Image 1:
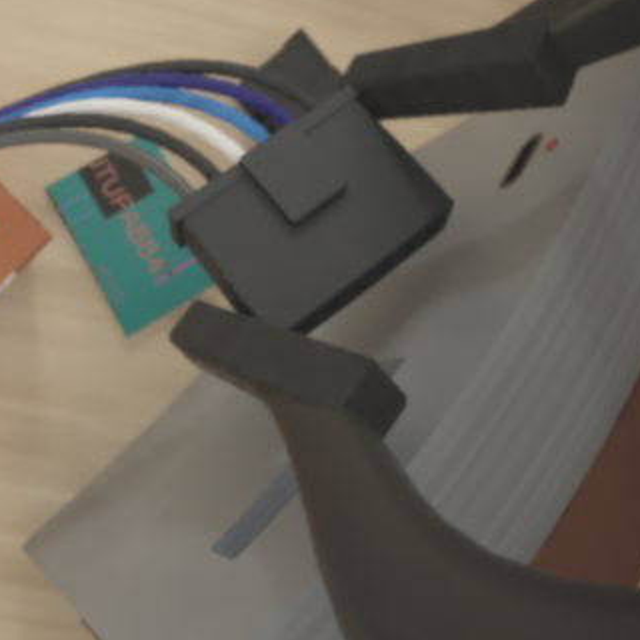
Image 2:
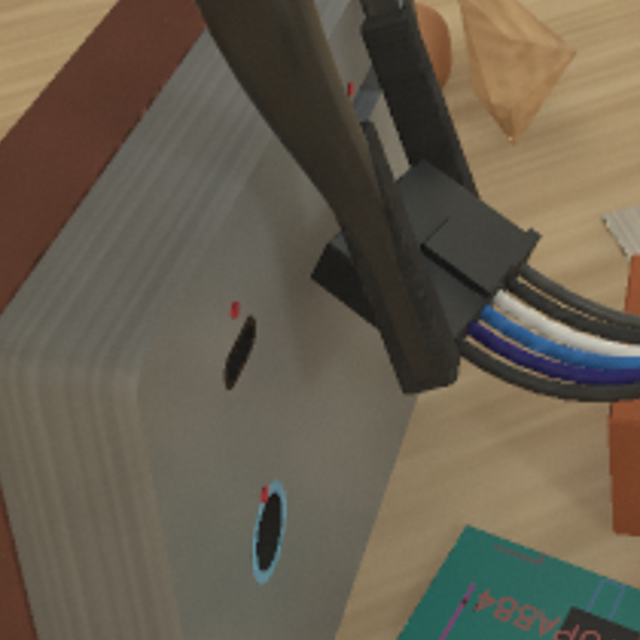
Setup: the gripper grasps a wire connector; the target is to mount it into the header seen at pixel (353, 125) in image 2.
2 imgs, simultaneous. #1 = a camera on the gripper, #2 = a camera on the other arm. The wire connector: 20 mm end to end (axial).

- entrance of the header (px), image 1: [312, 455]
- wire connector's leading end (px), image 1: [366, 282]
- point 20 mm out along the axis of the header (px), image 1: [198, 321]
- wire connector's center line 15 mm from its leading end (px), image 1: [290, 190]
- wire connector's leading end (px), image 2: [368, 214]
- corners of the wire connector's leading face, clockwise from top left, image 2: [326, 242], [422, 155], [405, 189], [308, 279]
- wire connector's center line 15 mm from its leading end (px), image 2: [456, 279]
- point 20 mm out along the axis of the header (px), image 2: [482, 134]
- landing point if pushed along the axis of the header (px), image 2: [315, 209]
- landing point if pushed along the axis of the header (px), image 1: [405, 331]
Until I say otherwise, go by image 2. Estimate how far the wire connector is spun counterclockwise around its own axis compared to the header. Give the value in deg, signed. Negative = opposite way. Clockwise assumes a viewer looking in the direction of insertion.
-7.8
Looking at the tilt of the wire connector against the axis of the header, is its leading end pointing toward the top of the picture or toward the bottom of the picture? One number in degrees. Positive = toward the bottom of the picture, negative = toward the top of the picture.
-29.9
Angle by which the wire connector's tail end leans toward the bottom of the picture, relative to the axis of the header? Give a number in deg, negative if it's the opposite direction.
+29.9
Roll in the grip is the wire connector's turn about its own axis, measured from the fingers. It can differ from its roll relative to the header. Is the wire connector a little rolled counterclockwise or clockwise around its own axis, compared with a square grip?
counterclockwise
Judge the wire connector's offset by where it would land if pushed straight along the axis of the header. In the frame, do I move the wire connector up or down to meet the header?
up
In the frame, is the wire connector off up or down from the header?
down
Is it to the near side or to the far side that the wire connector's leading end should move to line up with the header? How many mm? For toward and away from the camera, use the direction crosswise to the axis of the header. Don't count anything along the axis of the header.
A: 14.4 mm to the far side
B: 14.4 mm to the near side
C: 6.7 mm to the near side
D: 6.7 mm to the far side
A
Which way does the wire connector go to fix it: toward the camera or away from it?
Away from the camera, 14.4 mm.
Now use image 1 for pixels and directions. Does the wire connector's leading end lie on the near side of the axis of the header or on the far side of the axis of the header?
far side
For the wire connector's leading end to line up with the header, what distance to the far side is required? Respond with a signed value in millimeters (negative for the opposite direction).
-9.0
